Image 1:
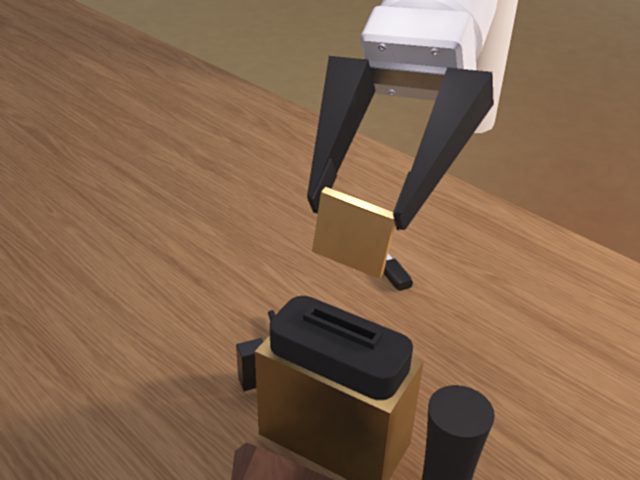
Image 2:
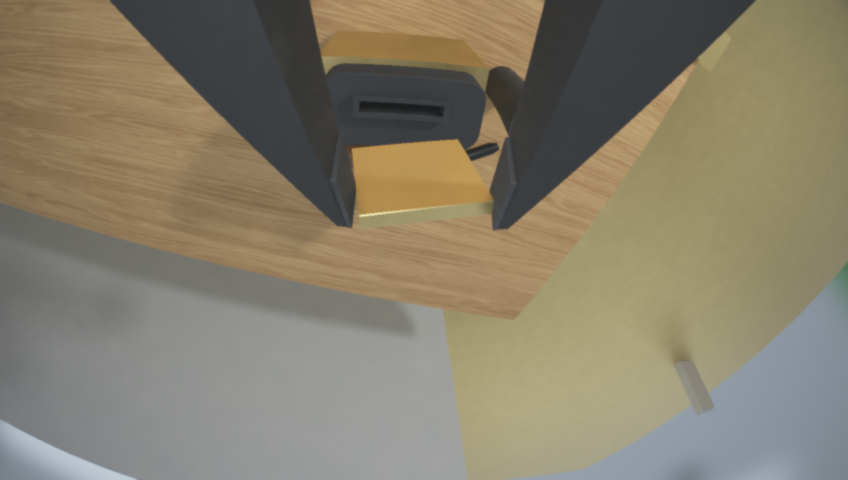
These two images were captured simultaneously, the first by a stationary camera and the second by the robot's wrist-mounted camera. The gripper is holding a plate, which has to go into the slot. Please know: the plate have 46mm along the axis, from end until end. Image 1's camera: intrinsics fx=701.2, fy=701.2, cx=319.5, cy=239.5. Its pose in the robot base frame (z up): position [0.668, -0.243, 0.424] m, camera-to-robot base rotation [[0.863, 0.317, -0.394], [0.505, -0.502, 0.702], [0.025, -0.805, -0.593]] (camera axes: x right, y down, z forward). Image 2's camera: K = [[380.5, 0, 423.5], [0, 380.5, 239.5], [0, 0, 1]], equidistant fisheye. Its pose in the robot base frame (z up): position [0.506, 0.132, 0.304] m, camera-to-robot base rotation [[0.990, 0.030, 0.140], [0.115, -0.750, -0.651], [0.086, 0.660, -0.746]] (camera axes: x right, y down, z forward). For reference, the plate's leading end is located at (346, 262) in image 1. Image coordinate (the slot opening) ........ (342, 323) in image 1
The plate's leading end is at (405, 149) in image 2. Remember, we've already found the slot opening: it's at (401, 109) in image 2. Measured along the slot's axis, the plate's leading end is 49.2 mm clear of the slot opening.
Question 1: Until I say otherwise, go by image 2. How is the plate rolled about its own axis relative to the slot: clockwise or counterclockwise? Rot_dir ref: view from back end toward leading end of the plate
counterclockwise
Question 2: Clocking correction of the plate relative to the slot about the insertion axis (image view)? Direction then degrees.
CW 6 deg
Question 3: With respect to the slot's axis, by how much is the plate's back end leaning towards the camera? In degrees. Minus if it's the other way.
-1
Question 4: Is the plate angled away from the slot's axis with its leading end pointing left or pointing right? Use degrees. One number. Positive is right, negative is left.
-7
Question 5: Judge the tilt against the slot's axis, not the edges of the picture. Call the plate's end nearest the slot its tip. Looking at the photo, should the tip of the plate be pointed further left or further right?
It should be pointed further right.
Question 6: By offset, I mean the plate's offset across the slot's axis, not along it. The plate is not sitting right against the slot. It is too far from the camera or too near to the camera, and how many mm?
Too near to the camera, by 1.2 mm.
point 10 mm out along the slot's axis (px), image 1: (343, 312)
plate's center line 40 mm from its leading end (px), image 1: (357, 210)
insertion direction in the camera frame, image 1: [-0.02, 0.80, 0.59]
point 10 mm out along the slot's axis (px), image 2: (402, 116)
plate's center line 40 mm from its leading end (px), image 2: (425, 204)
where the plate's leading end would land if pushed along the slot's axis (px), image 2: (401, 107)
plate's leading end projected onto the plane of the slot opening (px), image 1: (343, 322)
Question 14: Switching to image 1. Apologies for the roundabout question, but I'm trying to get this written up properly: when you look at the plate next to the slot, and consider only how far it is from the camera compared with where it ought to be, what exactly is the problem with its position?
It's too far from the camera
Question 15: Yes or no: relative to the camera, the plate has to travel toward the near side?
Yes
